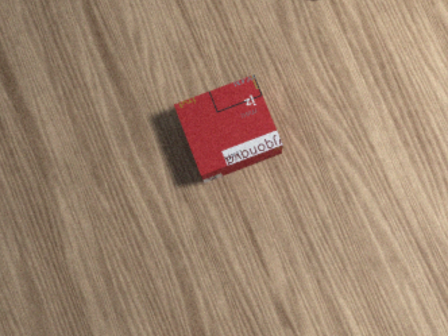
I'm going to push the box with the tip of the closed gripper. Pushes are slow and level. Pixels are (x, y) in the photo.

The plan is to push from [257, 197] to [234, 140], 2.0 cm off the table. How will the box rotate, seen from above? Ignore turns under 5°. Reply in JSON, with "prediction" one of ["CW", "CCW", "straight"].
{"prediction": "straight"}
